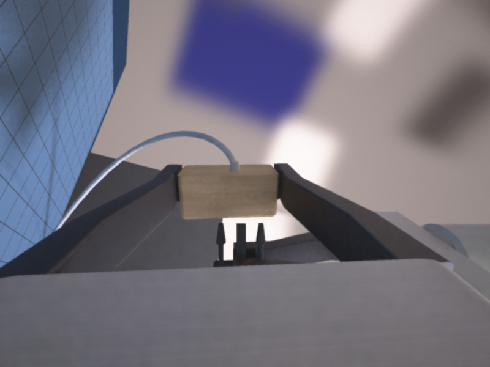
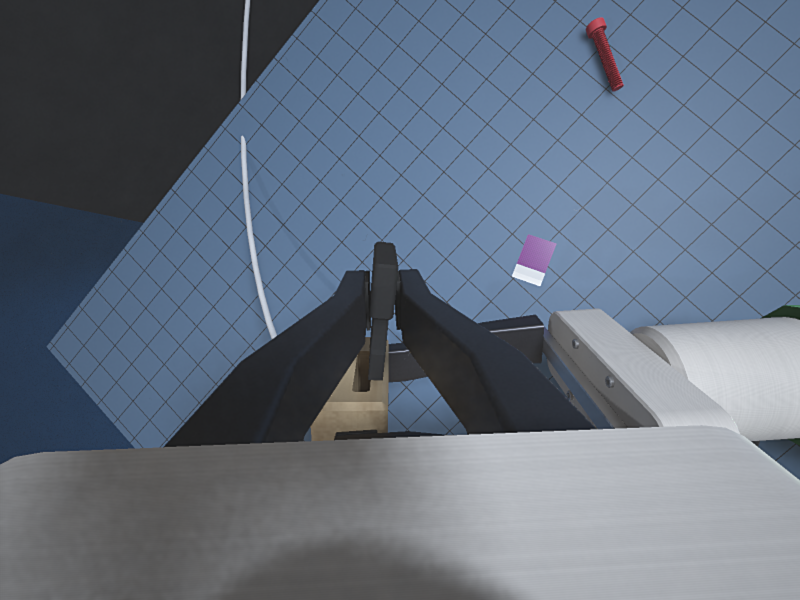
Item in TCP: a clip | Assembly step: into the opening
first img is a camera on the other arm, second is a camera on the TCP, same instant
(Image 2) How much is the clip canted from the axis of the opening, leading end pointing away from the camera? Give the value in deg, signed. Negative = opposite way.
-1

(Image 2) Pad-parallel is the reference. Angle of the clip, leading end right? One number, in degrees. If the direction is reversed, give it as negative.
-6

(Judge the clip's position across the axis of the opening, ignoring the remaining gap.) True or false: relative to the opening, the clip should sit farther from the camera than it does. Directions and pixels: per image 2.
True

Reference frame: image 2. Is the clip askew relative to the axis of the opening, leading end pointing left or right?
left

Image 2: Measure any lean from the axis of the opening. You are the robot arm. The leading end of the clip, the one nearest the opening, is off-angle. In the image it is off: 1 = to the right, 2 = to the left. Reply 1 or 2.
2

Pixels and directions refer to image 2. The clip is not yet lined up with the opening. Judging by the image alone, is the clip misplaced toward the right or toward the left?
Toward the right

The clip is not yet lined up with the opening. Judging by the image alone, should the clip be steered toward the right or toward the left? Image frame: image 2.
Toward the left
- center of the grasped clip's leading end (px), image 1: (241, 224)
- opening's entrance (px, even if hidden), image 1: (235, 212)
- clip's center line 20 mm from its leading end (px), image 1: (240, 252)
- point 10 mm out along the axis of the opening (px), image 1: (235, 226)
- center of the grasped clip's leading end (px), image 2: (375, 361)
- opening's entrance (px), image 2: (363, 369)
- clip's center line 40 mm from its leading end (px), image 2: (383, 272)
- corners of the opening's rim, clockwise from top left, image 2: (358, 350), (373, 350), (369, 391), (351, 391)
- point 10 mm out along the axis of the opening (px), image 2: (363, 349)
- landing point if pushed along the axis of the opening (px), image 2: (375, 373)
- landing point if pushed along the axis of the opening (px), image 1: (241, 215)
